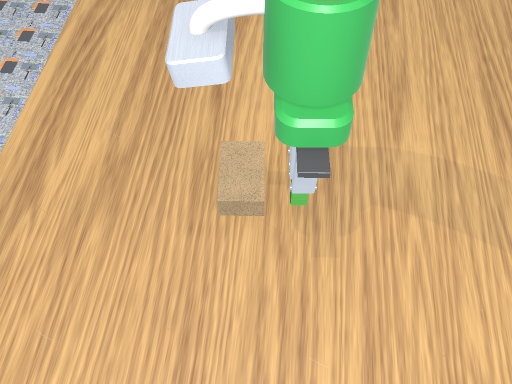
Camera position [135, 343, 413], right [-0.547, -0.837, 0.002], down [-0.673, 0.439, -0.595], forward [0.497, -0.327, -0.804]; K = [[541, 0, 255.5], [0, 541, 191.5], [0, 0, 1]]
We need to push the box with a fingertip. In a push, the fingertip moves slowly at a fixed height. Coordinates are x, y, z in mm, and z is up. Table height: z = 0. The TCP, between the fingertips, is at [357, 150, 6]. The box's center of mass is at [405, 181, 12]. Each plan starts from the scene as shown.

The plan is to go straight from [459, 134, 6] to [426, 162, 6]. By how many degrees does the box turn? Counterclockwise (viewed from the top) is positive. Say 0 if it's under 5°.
0

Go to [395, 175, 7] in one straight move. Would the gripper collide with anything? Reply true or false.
true

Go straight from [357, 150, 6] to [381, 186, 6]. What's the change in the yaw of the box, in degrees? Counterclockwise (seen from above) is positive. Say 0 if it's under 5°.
-21

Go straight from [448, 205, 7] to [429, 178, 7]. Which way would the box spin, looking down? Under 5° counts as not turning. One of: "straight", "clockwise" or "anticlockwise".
clockwise

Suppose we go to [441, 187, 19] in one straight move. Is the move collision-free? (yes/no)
no

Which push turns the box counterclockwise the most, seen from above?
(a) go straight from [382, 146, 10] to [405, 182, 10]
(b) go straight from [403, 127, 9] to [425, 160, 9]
(b)

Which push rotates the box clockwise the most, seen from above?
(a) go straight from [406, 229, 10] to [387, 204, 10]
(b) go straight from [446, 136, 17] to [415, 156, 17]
(b)

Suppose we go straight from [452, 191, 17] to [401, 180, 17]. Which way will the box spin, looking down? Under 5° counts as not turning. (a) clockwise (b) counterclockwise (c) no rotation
a

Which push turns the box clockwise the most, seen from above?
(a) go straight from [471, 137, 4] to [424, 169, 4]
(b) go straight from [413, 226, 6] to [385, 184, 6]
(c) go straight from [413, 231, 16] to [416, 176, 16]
(c)

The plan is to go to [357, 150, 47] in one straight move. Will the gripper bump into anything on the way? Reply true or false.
false
